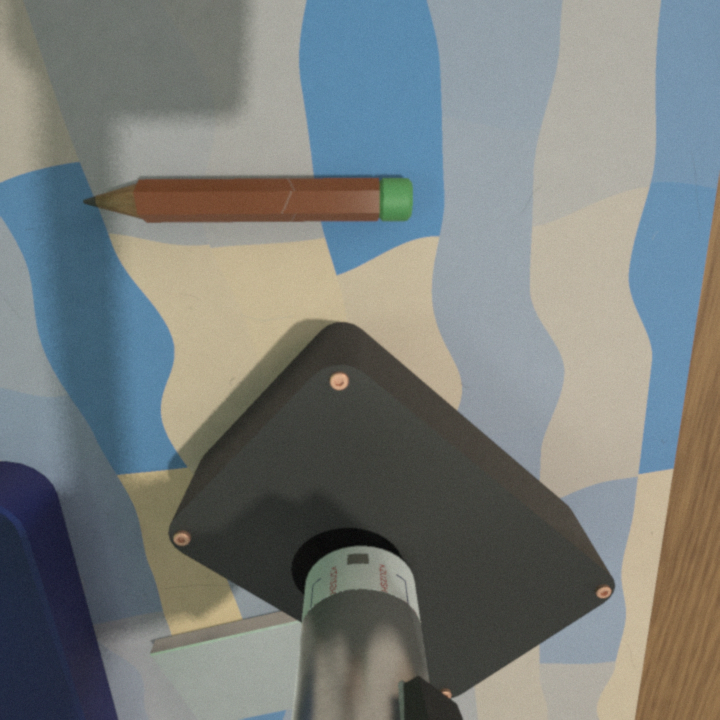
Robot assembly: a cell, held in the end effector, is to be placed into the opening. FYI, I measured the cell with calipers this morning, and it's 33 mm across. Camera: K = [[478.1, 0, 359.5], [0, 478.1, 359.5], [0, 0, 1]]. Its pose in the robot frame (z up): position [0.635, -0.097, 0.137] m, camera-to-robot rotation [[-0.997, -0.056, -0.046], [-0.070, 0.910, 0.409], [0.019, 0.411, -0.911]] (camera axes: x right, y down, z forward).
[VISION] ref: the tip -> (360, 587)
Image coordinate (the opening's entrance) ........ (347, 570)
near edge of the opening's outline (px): (347, 527)
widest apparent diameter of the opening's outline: 113 px
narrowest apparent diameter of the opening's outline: 82 px
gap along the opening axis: 2.0 mm
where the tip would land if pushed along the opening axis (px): (360, 581)
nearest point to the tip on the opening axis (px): (347, 576)
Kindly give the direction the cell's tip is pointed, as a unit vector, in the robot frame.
[0.00, 0.02, -1.00]
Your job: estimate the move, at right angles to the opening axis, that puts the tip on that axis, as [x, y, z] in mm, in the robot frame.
[4.0, -4.3, 0.0]
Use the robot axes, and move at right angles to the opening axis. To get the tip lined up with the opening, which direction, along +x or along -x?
+x
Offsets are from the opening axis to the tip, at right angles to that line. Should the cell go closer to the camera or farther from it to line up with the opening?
Closer
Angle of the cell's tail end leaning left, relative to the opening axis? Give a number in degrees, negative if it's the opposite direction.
0.1
